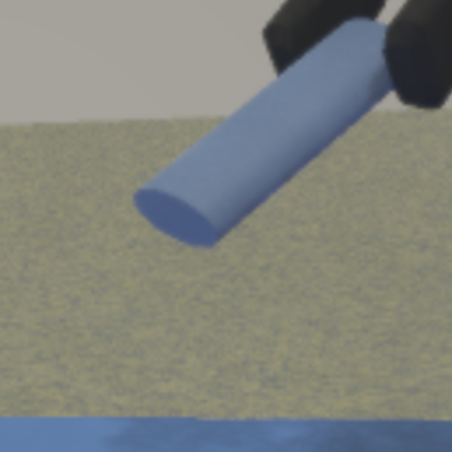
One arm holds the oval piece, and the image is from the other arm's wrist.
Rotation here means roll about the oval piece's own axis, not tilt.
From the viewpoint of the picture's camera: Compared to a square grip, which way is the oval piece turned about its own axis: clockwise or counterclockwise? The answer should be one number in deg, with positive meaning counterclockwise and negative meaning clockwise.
-14
